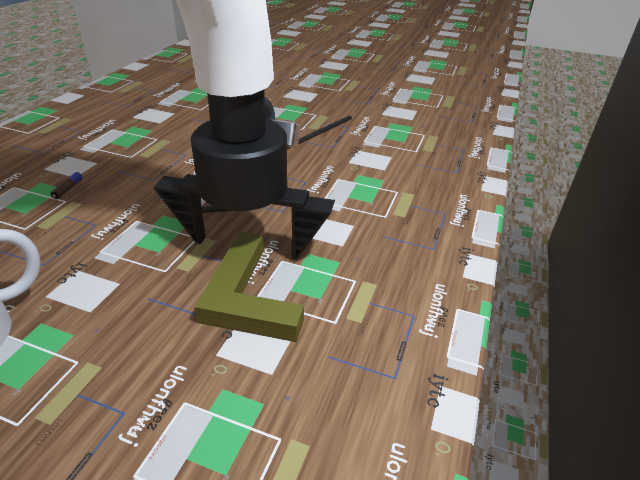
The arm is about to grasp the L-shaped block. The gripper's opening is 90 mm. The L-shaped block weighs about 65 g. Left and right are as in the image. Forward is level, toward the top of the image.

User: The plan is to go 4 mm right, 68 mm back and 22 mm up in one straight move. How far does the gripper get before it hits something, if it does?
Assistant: All the way
